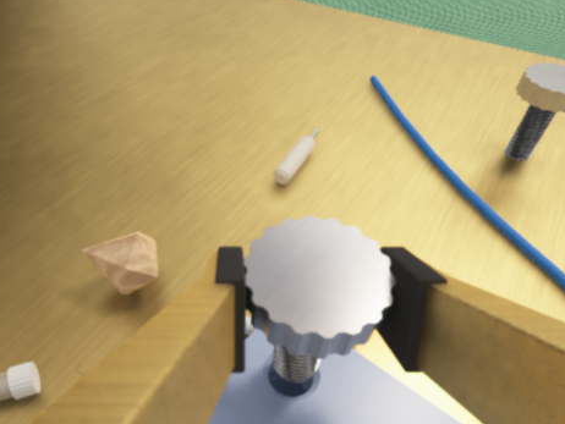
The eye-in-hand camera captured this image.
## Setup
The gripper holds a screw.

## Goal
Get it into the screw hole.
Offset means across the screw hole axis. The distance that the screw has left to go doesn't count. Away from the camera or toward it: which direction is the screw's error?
Away from the camera.
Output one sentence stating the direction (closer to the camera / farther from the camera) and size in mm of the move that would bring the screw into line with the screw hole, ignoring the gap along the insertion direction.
Move it 1 mm closer to the camera.
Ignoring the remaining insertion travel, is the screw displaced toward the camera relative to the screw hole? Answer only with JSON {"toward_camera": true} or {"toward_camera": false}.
{"toward_camera": false}
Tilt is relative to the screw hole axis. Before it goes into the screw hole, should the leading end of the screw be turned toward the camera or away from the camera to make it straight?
toward
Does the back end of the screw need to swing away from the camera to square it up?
Yes
